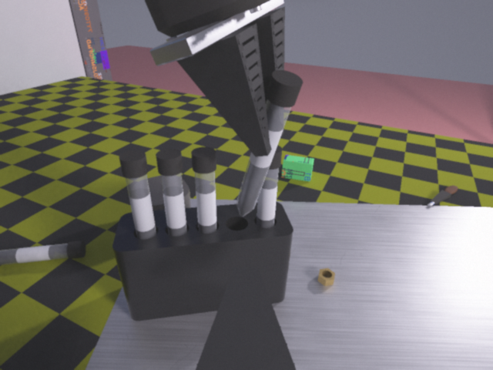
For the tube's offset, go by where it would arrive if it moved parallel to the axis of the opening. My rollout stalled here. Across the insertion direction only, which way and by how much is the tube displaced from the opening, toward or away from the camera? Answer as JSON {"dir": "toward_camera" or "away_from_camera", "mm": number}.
{"dir": "toward_camera", "mm": 2}
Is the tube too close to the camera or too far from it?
Too close
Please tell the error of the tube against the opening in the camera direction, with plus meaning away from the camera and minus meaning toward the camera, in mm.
-2 mm
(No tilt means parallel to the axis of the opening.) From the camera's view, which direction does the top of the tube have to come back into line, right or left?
Left
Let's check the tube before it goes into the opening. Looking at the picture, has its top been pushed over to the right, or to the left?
Right
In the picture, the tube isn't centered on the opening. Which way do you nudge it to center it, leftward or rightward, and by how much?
Leftward, 4 mm
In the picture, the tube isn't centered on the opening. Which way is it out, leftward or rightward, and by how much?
Rightward, 4 mm
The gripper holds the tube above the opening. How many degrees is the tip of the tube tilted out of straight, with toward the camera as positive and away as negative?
-14°
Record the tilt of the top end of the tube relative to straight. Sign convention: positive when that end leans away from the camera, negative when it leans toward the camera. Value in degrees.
-14°
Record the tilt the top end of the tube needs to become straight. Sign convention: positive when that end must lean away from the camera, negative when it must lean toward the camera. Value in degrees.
14°
